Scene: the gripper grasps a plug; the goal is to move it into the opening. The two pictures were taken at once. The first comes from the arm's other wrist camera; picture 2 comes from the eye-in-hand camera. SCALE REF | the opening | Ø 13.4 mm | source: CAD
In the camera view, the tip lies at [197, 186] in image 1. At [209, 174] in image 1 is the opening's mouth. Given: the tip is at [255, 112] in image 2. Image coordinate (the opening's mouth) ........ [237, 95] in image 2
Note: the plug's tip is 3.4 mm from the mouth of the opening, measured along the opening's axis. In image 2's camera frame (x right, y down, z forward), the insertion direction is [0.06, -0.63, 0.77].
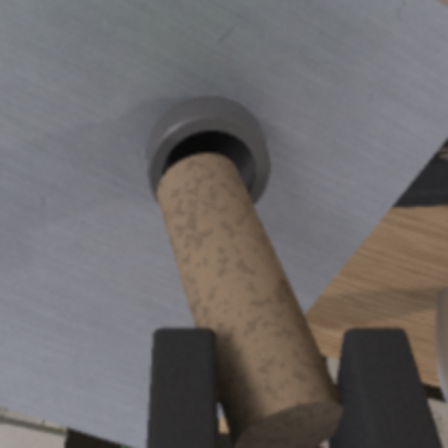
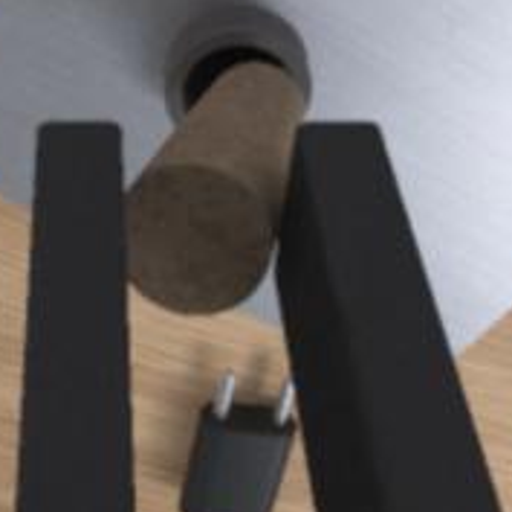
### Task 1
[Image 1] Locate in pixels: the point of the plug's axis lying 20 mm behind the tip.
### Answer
[240, 299]
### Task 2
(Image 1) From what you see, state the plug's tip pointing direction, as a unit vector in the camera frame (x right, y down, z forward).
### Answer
[-0.27, -0.86, 0.44]
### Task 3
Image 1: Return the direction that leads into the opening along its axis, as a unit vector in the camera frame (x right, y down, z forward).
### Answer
[-0.06, -0.73, 0.68]
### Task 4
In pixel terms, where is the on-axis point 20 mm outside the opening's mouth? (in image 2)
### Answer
[246, 194]
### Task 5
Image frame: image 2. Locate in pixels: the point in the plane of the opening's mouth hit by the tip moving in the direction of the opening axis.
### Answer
[253, 97]
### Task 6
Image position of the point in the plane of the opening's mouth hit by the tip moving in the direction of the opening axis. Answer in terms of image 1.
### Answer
[196, 173]
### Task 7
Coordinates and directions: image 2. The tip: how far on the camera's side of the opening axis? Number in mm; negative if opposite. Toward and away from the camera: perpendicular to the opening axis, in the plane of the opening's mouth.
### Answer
-0.5
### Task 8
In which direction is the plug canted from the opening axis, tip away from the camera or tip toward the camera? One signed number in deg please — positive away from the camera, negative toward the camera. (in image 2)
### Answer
17
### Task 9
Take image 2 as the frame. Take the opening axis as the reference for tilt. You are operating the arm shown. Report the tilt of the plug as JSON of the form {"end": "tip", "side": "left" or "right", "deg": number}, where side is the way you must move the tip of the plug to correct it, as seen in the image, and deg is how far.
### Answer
{"end": "tip", "side": "left", "deg": 10}
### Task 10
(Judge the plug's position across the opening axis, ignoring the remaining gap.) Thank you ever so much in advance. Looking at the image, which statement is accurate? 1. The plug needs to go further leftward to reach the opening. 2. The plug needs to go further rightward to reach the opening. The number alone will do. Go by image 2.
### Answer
1
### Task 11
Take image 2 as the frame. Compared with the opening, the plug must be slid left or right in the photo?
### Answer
Left
